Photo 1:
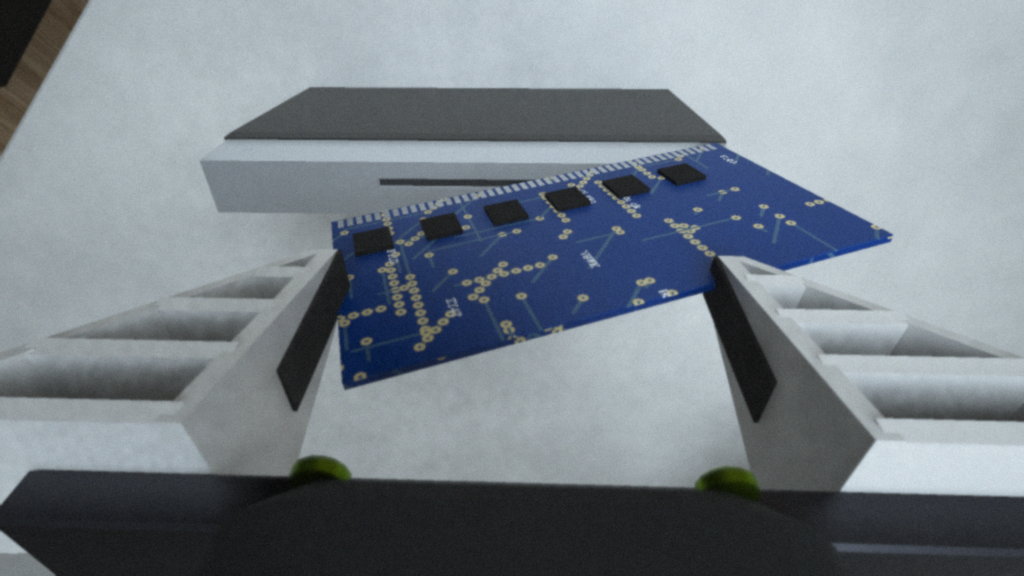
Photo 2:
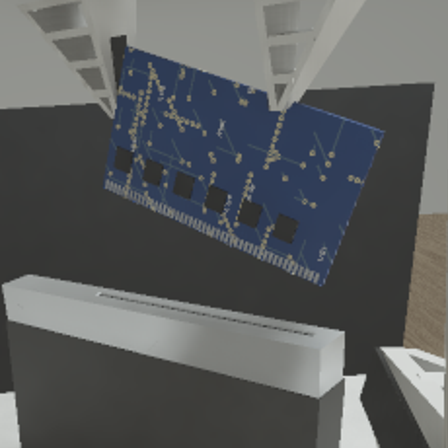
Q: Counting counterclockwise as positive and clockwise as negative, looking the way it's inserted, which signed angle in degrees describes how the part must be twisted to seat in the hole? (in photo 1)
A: -4°

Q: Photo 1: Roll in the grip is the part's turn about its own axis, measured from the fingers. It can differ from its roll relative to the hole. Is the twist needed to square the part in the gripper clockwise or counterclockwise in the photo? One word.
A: clockwise

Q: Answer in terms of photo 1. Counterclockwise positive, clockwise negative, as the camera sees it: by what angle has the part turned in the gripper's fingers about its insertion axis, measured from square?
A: 5°

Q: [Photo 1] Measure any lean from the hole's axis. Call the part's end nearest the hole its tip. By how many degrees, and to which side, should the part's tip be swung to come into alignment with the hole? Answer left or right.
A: 19 degrees, right

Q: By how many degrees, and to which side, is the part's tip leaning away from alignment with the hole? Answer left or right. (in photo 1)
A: 19 degrees, left

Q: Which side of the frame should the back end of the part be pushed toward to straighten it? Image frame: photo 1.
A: Left

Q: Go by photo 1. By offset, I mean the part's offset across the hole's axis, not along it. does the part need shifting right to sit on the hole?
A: yes

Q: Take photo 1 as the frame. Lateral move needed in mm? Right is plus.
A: 1.4 mm

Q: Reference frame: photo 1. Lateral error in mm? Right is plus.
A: -1.4 mm

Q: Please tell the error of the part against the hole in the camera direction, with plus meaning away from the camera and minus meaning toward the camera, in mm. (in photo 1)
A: -12.9 mm

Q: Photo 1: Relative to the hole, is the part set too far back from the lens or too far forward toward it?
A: Too far forward toward the lens, 12.9 mm.
